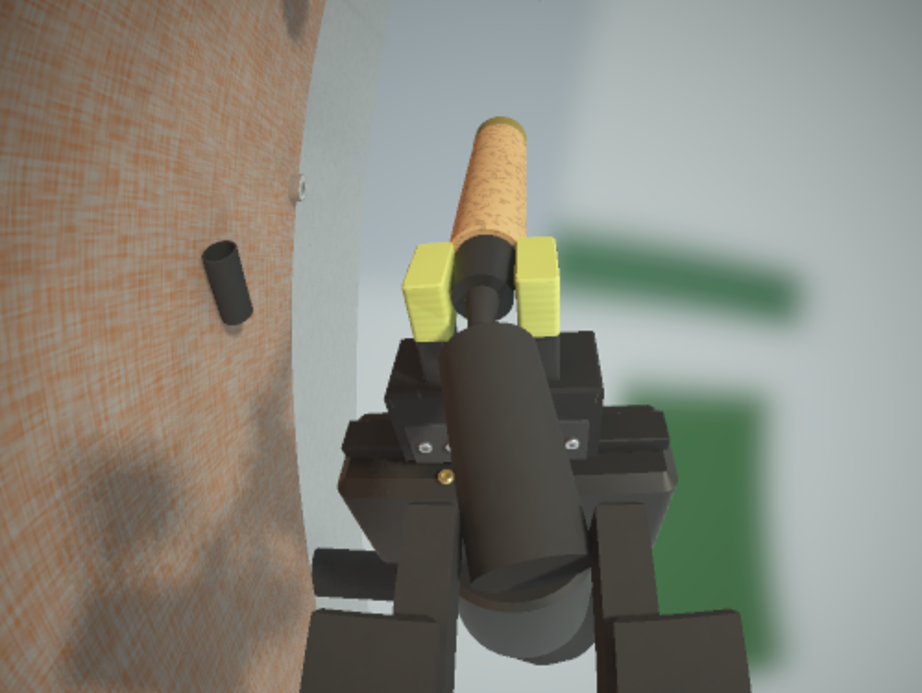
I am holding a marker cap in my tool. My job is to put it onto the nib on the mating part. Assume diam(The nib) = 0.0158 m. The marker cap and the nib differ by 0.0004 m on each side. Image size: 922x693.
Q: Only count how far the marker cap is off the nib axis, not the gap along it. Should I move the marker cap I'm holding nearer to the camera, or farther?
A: I should move it farther.
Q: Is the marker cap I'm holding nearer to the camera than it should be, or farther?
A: It's nearer than it should be.
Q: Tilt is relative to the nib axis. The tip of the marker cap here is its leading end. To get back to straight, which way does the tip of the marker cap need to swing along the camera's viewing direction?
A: Away from the camera
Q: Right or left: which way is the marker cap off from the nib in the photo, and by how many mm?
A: Right, 2.1 mm
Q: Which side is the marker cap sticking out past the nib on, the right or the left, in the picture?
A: right
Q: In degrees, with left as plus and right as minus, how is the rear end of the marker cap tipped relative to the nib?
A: -12.2°
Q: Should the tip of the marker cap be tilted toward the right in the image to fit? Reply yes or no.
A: yes
